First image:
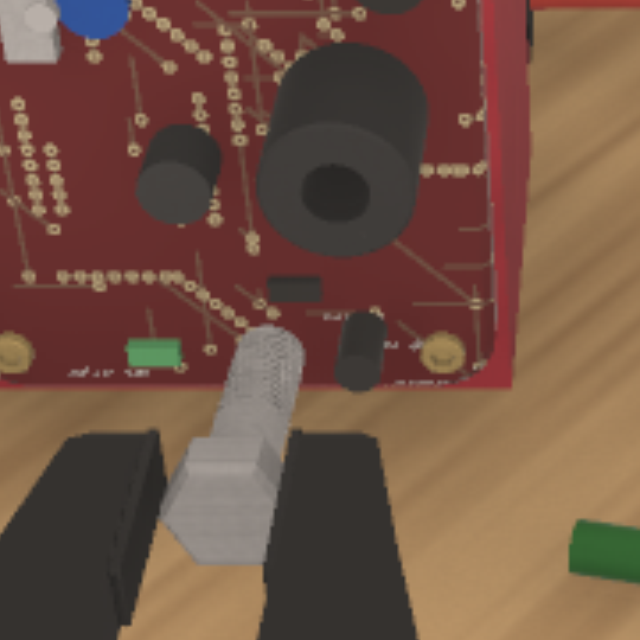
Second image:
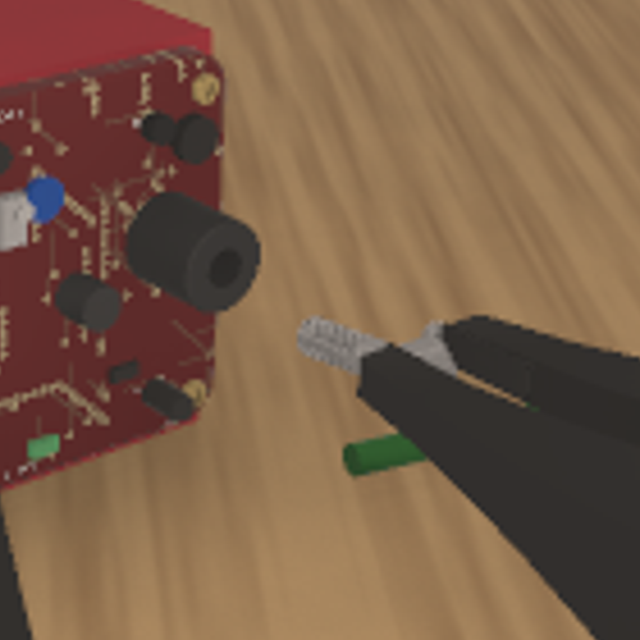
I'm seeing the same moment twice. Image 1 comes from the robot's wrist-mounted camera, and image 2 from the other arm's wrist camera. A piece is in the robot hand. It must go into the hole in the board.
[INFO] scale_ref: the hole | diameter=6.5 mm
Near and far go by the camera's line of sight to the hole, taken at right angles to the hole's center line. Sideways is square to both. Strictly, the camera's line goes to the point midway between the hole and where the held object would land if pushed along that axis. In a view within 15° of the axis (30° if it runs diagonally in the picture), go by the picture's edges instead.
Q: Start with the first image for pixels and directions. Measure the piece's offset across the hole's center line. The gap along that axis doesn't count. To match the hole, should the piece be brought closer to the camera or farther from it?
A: Closer

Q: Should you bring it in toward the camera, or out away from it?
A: In toward the camera

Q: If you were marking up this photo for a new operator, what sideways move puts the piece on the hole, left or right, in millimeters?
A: Right, 2.6 mm

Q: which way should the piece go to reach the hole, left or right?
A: right

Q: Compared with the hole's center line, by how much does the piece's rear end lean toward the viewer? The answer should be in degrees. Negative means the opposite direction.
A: +6

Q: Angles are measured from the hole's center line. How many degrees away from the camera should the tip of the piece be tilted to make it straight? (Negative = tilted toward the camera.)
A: -6°

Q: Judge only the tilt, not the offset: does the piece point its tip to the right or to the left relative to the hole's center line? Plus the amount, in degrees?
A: 1° right
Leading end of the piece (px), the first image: [270, 354]
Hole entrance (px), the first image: [335, 193]
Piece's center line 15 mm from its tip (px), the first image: [244, 450]
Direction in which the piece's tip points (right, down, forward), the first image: [0.00, -0.51, 0.86]
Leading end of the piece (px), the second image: [310, 335]
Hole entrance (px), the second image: [225, 268]
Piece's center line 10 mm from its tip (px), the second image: [359, 353]
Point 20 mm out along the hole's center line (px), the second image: [314, 314]
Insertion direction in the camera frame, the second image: [-0.65, -0.32, 0.69]
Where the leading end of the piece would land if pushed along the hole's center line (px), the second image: [209, 282]
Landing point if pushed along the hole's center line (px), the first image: [303, 206]
